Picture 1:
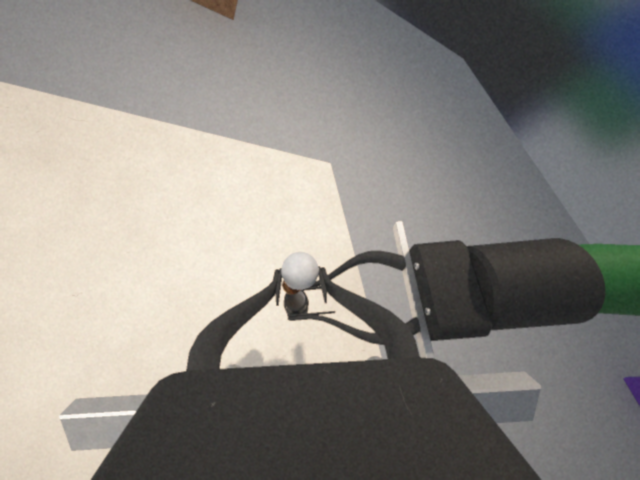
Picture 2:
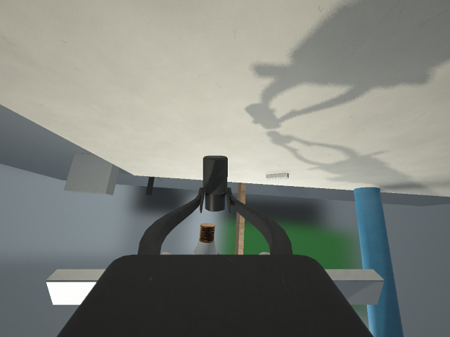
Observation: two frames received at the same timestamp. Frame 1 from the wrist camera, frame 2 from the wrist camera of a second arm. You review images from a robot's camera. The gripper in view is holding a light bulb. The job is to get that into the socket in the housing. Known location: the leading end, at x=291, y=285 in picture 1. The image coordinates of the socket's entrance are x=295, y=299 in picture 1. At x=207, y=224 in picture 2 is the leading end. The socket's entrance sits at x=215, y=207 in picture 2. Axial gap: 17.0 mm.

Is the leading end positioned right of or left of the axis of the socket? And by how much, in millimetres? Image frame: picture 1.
3 mm left
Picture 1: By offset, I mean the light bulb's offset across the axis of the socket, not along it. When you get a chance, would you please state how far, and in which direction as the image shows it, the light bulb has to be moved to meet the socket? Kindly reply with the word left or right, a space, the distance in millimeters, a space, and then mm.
right 3 mm
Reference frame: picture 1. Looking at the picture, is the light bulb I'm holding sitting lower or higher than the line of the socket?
higher
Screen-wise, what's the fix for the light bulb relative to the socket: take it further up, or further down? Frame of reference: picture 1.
Take it further down on the screen.
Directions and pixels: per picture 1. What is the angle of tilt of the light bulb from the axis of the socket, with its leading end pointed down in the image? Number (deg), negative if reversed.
5
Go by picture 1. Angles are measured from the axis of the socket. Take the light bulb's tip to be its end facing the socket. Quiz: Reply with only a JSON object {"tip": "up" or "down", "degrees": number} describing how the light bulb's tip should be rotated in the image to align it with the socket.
{"tip": "up", "degrees": 5}
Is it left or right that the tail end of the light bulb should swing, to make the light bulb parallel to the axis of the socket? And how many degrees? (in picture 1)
13° left
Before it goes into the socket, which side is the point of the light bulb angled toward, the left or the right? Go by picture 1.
It's angled toward the left.
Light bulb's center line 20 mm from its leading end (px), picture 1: x=297, y=275
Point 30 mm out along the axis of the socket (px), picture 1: x=294, y=290
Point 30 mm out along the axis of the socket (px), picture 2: x=214, y=239
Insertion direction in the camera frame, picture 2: [0.01, -0.98, -0.19]
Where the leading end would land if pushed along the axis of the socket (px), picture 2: x=207, y=206
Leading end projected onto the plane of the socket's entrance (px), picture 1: x=292, y=290
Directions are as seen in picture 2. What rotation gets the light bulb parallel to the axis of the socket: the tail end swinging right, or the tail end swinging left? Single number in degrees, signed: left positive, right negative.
-5
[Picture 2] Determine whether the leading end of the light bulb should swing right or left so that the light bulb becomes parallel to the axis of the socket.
Left
